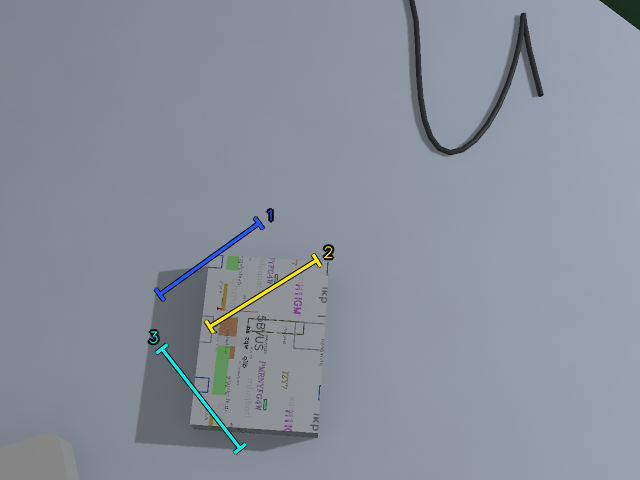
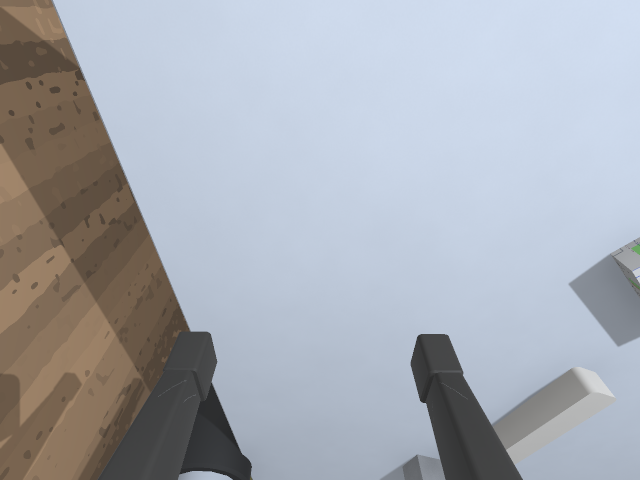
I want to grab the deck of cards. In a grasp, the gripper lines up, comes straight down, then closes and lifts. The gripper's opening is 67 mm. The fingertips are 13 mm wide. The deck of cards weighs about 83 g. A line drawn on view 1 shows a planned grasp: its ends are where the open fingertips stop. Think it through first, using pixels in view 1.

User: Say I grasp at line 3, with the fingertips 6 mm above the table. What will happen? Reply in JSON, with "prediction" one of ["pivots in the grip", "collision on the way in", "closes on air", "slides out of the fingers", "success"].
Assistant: Open fingertips: (161, 348) and (240, 448)
Way in: clear.
The fingers overlap it by 12 mm from their tips.
They meet a corner or a slope.
That's too steep for friction to hold.
Answer: {"prediction": "slides out of the fingers"}
